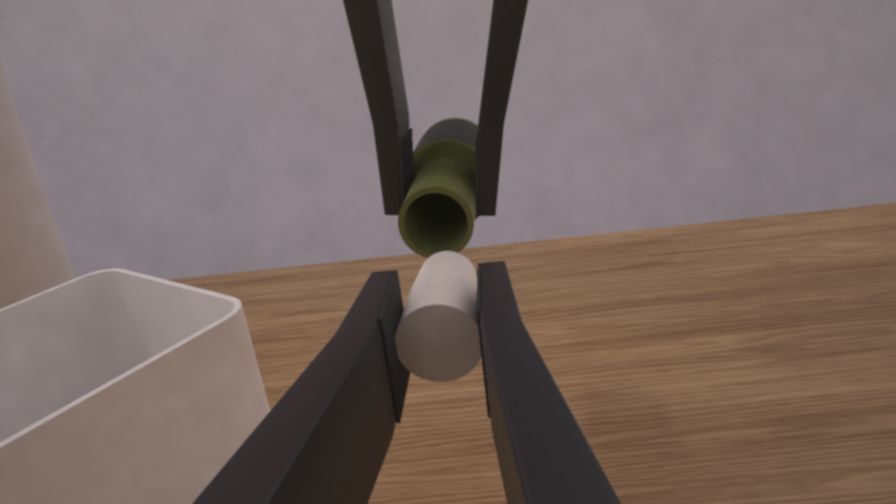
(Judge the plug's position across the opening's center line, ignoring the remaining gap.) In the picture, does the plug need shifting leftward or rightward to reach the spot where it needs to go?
It needs shifting leftward.

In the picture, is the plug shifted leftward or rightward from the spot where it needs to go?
It's shifted rightward.

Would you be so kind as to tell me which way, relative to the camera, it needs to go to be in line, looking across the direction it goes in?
Toward the camera
